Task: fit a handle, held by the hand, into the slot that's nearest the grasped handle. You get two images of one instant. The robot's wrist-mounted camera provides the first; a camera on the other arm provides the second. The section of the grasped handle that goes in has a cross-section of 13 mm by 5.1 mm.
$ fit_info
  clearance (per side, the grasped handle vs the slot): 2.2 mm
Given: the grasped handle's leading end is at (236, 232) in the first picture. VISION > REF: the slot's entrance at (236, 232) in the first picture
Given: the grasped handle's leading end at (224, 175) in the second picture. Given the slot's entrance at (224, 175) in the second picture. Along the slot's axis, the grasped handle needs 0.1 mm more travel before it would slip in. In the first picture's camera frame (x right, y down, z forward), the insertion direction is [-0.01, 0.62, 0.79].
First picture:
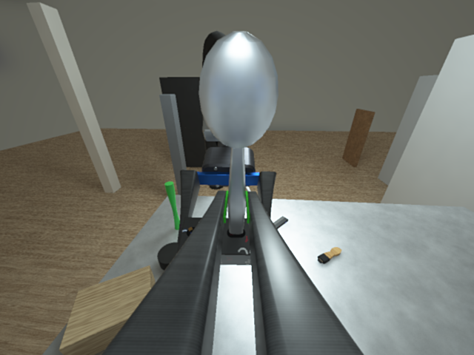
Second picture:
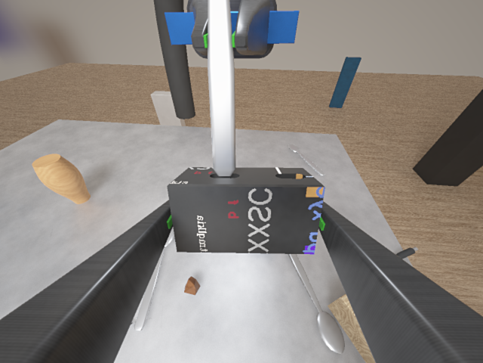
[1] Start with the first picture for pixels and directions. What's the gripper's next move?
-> It's lined up and straight, so guide it straight in.
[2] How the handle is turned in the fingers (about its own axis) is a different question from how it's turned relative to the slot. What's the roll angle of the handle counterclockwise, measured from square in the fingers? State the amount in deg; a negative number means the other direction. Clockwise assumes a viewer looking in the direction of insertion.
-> 0
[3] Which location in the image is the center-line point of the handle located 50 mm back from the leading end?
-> (236, 207)
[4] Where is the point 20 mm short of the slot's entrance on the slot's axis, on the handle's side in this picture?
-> (236, 224)
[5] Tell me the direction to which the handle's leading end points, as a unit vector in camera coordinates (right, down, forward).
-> [-0.01, 0.62, 0.79]
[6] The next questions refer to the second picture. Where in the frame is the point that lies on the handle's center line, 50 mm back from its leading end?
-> (221, 77)
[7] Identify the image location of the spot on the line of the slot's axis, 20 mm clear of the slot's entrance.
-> (223, 140)
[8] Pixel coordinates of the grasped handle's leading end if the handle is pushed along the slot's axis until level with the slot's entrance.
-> (224, 175)
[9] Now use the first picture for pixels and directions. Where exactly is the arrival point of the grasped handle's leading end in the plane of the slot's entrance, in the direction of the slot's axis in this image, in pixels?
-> (236, 232)
